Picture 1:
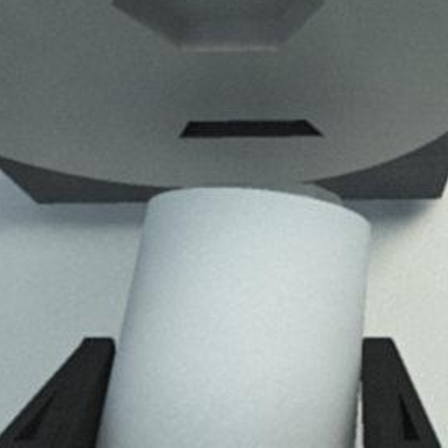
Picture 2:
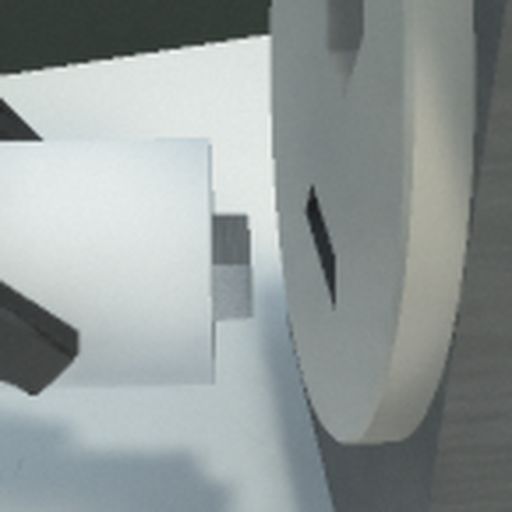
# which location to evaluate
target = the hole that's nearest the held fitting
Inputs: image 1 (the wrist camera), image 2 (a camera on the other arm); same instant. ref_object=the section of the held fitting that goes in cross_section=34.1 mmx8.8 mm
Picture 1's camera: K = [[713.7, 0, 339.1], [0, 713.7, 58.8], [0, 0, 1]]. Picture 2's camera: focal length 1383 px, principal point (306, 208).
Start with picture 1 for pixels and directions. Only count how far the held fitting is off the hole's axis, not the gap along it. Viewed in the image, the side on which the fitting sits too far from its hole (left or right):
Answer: Right
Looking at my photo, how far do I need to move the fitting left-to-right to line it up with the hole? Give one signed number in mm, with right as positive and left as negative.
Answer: -3.9 mm
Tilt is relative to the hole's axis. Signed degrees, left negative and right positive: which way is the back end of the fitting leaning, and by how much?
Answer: -5.5°
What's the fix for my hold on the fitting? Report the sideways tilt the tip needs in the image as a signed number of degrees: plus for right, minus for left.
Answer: -5.5°
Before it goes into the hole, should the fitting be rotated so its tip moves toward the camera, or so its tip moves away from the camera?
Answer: It should be rotated so its tip moves away from the camera.
